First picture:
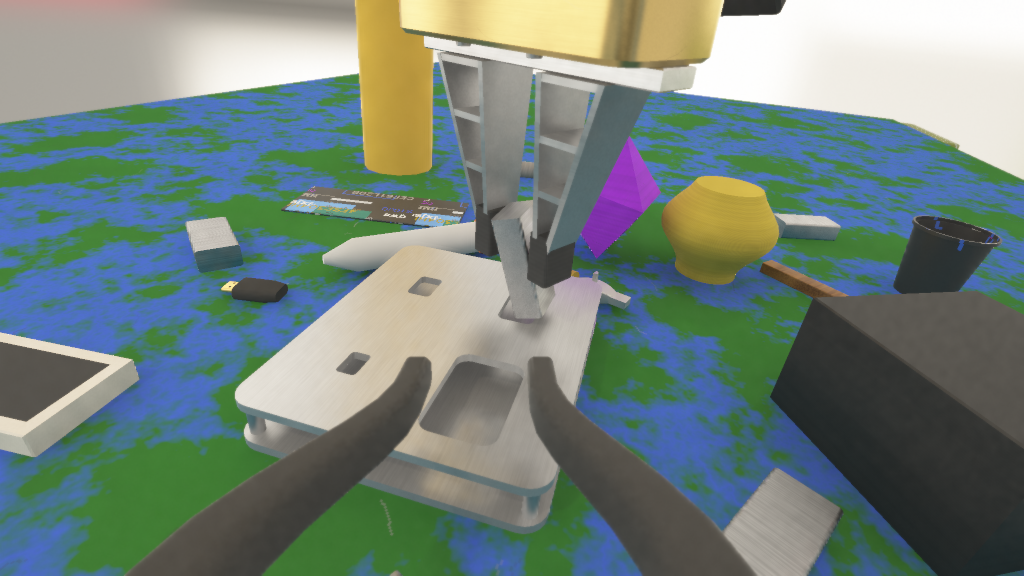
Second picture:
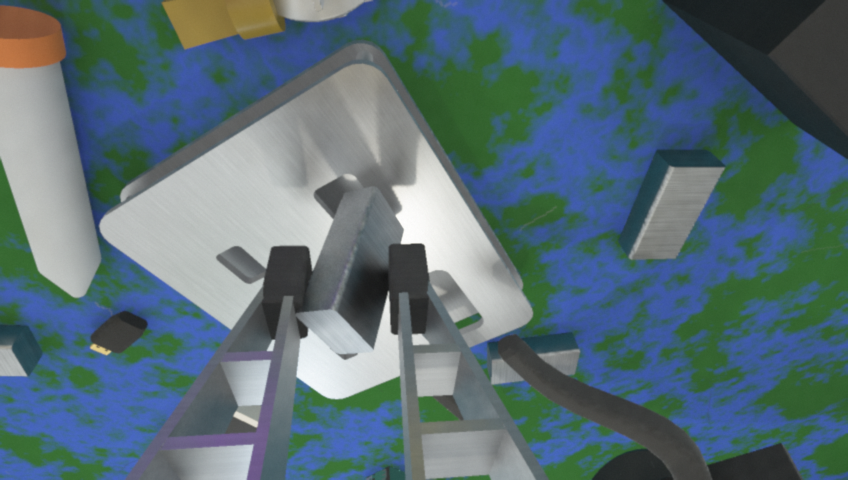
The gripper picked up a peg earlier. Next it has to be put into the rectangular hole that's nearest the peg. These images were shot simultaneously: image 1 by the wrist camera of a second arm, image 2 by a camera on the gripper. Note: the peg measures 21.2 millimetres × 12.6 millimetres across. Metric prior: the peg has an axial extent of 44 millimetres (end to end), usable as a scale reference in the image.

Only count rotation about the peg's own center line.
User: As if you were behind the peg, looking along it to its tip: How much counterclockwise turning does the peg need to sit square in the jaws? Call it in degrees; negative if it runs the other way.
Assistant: -28
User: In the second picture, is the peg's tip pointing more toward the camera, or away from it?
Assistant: away
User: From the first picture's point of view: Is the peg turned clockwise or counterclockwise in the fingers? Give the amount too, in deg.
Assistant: 28° counterclockwise
